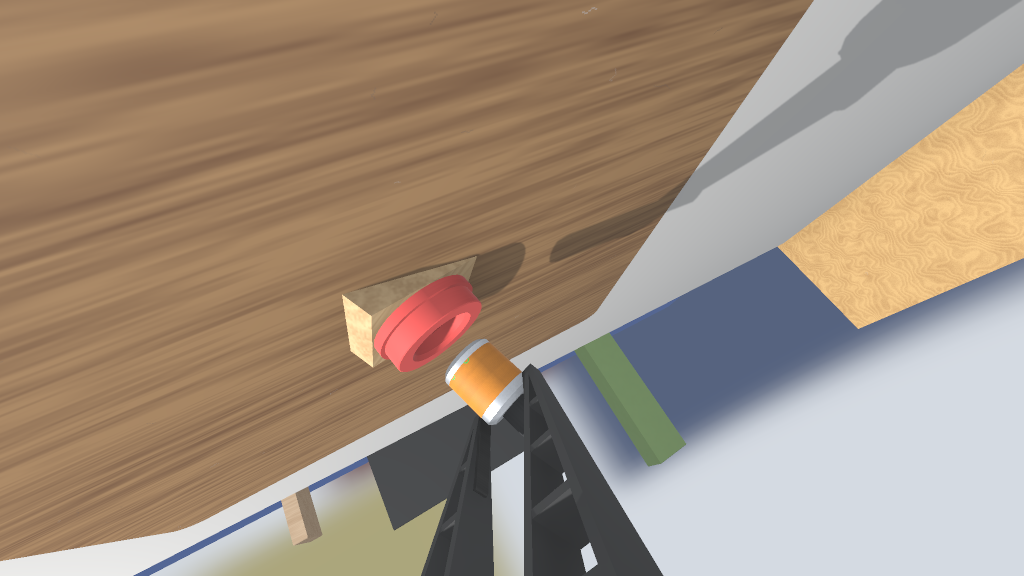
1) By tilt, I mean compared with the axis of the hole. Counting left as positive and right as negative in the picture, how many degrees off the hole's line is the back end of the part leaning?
-6°
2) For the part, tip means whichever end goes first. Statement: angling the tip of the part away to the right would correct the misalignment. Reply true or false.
true
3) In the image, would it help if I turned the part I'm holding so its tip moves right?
Yes
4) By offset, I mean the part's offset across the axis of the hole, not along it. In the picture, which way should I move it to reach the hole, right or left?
left
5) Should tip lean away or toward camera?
toward
